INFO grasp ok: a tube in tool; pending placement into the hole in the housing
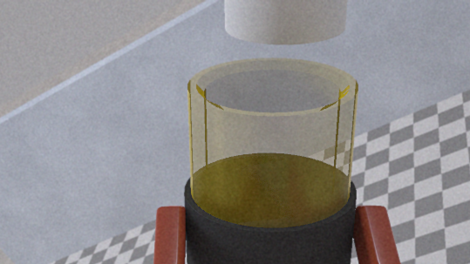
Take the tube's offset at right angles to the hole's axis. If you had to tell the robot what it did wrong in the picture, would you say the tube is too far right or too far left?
I'd say it's too far right.
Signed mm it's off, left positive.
-2.4 mm
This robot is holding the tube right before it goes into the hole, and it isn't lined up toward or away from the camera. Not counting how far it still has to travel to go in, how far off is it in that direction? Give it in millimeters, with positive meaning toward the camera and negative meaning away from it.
-22.4 mm
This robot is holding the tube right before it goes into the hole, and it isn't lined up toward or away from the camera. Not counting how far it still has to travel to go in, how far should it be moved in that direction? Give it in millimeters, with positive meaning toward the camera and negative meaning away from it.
+22.4 mm
